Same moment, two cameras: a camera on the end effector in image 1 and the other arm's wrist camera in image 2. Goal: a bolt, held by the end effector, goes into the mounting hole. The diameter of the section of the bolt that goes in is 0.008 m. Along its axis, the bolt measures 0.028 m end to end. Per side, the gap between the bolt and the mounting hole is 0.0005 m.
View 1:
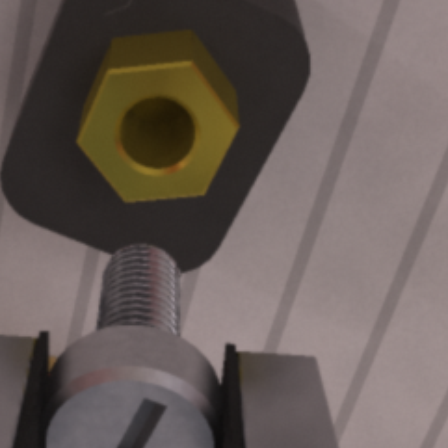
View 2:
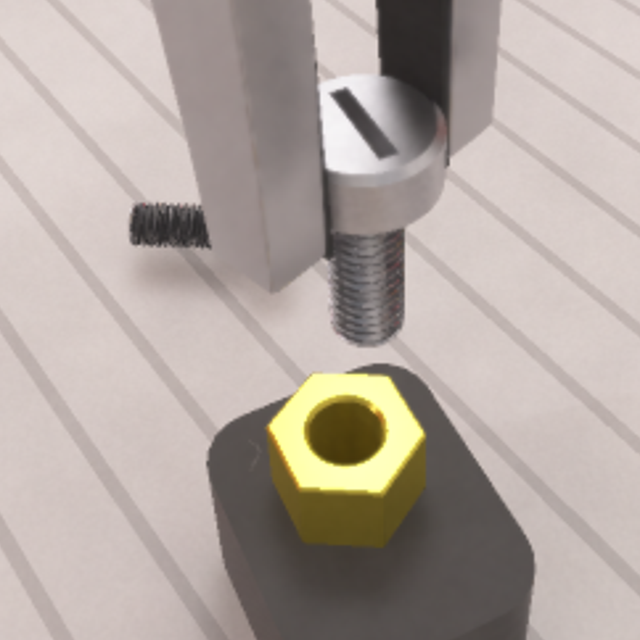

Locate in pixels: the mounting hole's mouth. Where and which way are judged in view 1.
[157, 135]
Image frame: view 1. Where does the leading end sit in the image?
[141, 276]
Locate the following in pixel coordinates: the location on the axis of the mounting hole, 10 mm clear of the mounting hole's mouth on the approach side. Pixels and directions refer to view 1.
[155, 171]
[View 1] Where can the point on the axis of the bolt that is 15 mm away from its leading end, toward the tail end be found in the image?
[135, 360]
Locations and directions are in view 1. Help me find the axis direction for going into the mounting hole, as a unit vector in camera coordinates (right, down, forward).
[0.05, -0.57, 0.82]
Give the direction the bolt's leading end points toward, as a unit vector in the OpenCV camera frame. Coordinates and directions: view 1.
[0.05, -0.57, 0.82]
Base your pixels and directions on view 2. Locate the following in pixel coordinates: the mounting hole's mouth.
[345, 429]
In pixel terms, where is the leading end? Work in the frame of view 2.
[367, 319]
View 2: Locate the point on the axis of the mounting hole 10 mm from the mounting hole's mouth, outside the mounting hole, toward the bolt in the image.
[343, 378]
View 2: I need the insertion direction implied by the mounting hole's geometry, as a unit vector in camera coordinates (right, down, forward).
[0.04, 0.78, 0.62]
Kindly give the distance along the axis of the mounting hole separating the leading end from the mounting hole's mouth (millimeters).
25.0 mm
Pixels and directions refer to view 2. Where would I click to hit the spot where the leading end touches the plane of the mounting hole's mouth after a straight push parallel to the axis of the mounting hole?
[370, 457]
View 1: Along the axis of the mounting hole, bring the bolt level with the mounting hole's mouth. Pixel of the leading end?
[148, 172]
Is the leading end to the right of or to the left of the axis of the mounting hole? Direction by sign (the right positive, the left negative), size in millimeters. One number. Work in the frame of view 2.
+2.9
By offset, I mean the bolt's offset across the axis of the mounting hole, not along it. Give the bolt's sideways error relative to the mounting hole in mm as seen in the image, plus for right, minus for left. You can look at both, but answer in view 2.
+2.9 mm
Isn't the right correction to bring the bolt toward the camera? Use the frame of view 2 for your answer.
No
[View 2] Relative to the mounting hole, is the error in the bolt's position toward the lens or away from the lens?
Toward the lens
